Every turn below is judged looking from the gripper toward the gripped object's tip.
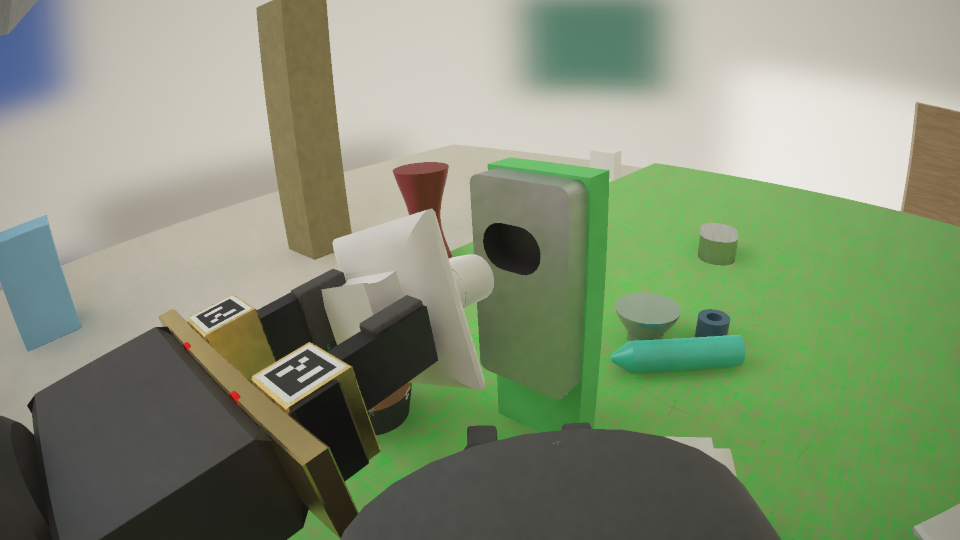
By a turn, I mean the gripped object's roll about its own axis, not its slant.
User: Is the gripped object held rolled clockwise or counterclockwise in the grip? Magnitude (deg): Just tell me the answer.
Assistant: Counterclockwise, 18°
